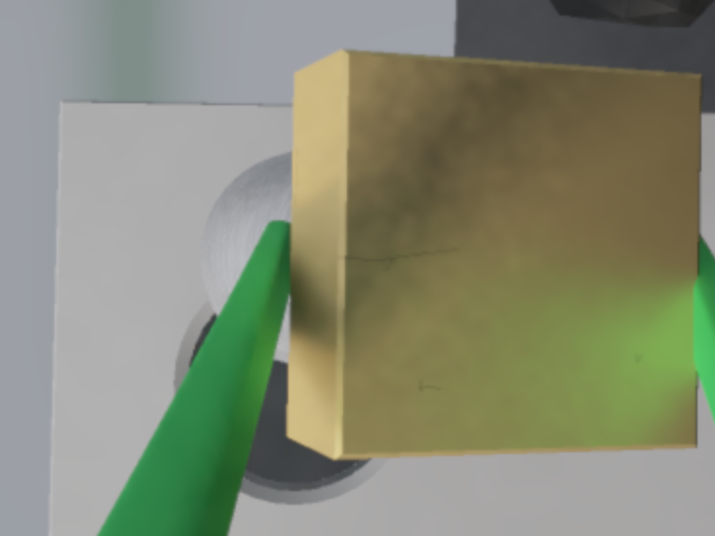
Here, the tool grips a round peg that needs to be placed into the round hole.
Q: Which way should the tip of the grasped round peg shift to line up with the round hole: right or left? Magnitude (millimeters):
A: 1 mm left
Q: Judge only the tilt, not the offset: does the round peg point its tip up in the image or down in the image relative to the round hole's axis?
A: up
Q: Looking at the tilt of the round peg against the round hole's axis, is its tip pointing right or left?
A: left
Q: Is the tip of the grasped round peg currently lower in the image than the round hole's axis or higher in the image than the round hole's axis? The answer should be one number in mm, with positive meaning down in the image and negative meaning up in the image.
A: -18
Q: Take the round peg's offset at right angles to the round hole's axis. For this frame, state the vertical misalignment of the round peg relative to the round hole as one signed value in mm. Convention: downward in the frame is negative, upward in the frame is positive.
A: +18 mm
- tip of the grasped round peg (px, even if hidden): [302, 257]
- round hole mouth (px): [296, 382]
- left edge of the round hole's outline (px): [187, 382]
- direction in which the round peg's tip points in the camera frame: [-0.34, 0.01, 0.94]
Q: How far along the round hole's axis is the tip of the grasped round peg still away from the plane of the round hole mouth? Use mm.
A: Hard to tell from nearly end-on: probably 0 to 20 mm. A look from the side would settle it.
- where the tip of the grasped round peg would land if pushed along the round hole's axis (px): [303, 265]
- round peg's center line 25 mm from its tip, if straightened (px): [300, 243]
